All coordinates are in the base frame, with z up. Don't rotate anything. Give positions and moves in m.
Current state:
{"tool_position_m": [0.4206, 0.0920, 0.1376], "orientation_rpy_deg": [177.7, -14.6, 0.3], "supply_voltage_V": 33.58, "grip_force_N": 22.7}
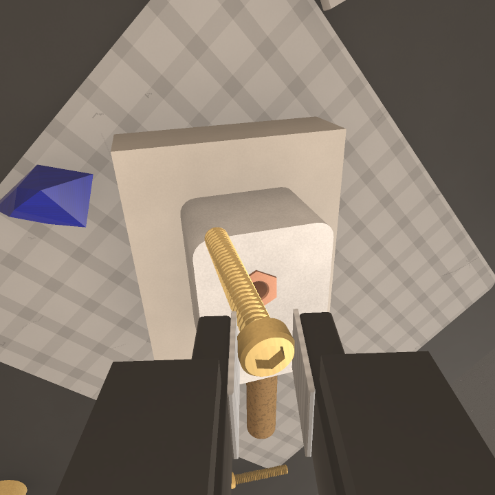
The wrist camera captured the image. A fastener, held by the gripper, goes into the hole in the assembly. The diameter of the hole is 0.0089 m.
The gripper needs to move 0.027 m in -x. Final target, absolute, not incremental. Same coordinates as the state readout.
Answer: [0.3936, 0.0920, 0.1376]

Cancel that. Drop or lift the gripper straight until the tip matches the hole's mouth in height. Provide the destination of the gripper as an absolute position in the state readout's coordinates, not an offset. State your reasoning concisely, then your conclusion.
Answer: Now at [0.4206, 0.0920, 0.1376]
Move by [0.0000, 0.0000, -0.0107]
x: 0.4206 + 0.0000 = 0.4206
y: 0.0920 + 0.0000 = 0.0920
z: 0.1376 - 0.0107 = 0.1269
Answer: [0.4206, 0.0920, 0.1269]
